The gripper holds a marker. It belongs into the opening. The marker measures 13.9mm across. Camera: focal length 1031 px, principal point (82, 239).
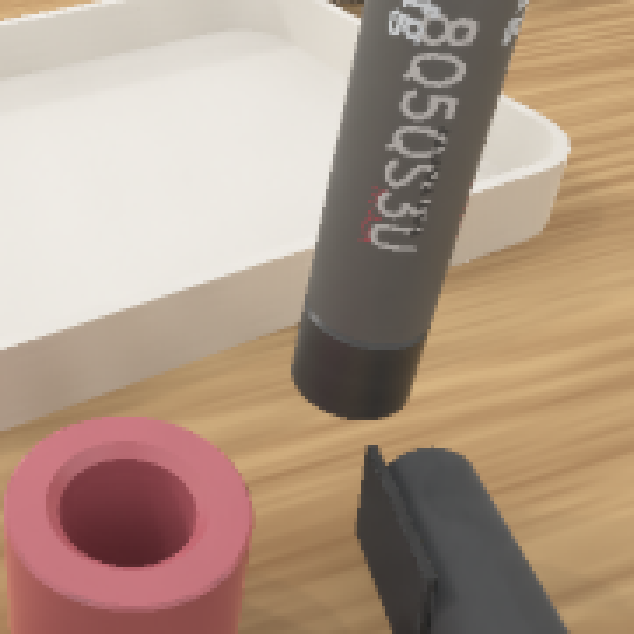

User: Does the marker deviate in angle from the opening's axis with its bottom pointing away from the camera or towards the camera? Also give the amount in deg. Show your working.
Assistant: Bottom at (348, 384)
30 mm back along its center line: (402, 170)
If it were straight, that would be at (392, 166)
The difference has a component of 3.0 px towards the camera
At about 4.89 px/mm, that's 3.0 / 4.89 = 0.6 mm
Its top leans asin(0.6 / 30) = 1° that way, so its bottom points away from the camera
=> 1° away

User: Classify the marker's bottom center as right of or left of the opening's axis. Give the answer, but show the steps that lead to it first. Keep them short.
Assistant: Bottom at (348, 384), opening at (128, 501)
Gap along the axis ≈ 0.4 mm
Pushed straight in, it lands at (348, 386)
Its miss has a component of 202.4 px right
Scale that way ≈ 9.09 px/mm
Offset = 202.4 / 9.09 = 22.3 mm
=> right

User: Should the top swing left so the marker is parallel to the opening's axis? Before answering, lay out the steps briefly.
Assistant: Bottom at (348, 384)
30 mm back along its center line: (402, 170)
If it were straight, that would be at (392, 166)
The difference has a component of 9.1 px right
At about 10.17 px/mm, that's 9.1 / 10.17 = 0.9 mm
Its top leans asin(0.9 / 30) = 2° that way, so its bottom points left
=> yes

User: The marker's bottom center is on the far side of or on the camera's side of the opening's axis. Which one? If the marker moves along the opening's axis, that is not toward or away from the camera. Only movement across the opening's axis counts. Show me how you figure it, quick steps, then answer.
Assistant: Bottom at (348, 384), opening at (128, 501)
Gap along the axis ≈ 0.4 mm
Pushed straight in, it lands at (348, 386)
Its miss has a component of 148.7 px away from the camera
Scale that way ≈ 6.4 px/mm
Offset = 148.7 / 6.4 = 23.2 mm
=> far side
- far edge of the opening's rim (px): (140, 451)
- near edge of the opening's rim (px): (114, 557)
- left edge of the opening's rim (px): (60, 489)
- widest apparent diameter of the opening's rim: 140 px
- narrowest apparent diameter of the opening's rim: 108 px
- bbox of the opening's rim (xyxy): [58, 450, 198, 558]
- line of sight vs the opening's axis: 41°
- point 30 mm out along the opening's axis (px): (138, 270)
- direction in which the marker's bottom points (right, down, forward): [-0.03, 0.81, 0.59]
